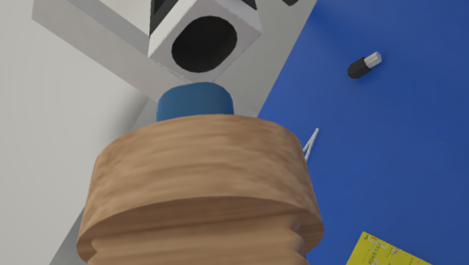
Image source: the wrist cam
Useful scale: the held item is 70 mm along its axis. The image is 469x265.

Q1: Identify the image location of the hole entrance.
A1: (203, 45)
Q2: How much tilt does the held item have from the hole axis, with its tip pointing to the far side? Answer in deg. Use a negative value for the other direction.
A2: 0
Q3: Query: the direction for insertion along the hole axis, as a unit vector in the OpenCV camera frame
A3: [0.00, -0.66, 0.75]
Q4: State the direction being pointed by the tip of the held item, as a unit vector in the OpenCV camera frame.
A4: [0.00, -0.66, 0.75]
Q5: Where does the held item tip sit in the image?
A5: (194, 103)
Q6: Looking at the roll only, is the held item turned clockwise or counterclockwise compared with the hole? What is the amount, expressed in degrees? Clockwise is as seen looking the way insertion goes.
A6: 41 degrees clockwise
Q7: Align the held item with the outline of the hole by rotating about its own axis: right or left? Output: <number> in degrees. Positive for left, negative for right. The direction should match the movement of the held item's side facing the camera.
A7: +41
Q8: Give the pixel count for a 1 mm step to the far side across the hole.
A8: 2.3
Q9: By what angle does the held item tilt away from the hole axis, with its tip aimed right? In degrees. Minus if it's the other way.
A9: 0
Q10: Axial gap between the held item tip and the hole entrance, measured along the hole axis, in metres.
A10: 0.025 m
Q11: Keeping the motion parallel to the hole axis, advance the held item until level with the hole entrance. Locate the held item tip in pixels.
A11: (194, 57)
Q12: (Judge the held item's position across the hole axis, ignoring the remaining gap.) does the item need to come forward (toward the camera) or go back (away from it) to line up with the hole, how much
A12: forward, 5 mm
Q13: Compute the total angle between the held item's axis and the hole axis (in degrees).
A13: 0
